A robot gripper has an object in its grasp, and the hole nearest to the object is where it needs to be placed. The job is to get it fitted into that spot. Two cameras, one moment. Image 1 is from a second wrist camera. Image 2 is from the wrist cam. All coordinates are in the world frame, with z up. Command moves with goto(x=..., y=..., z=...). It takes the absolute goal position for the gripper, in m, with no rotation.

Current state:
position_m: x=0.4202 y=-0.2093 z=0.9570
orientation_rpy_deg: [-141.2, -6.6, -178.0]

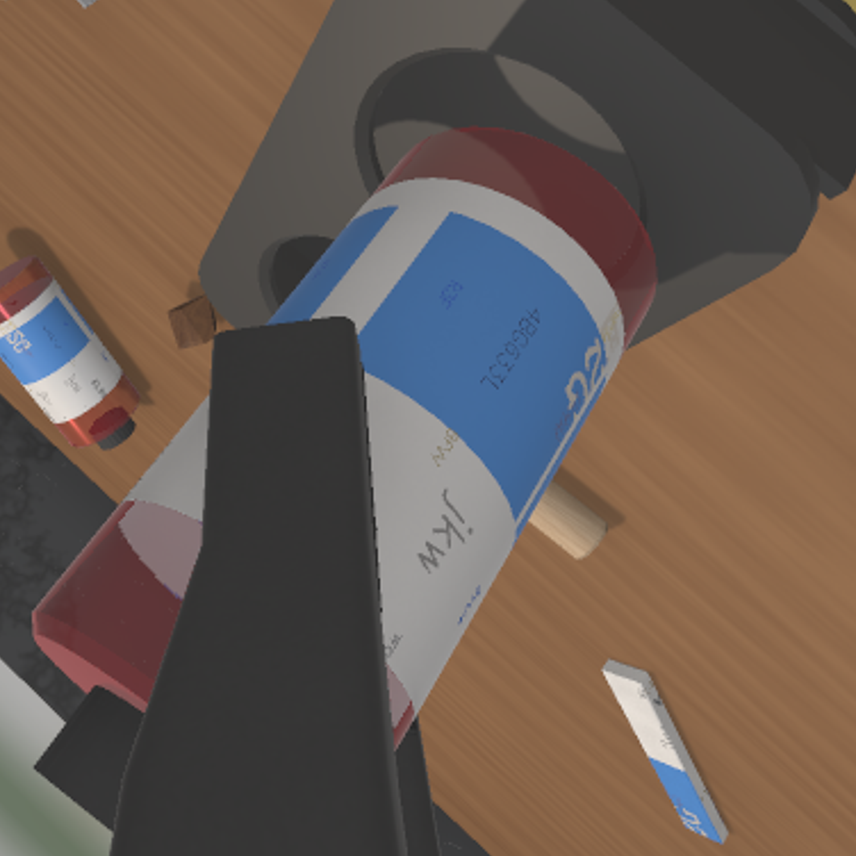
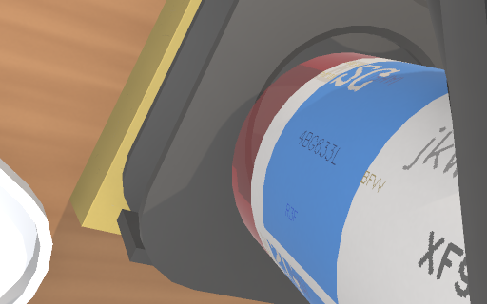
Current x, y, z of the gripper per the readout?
x=0.4202 y=-0.2093 z=0.9570
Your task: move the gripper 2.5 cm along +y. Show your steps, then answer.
Now at x=0.4202 y=-0.2093 z=0.9570
Move by x=0.0000 y=0.0250 z=0.0000
x: 0.4202 + 0.0000 = 0.4202
y: -0.2093 + 0.0250 = -0.1843
z: 0.9570 + 0.0000 = 0.9570
=> goto(x=0.4202, y=-0.1843, z=0.9570)
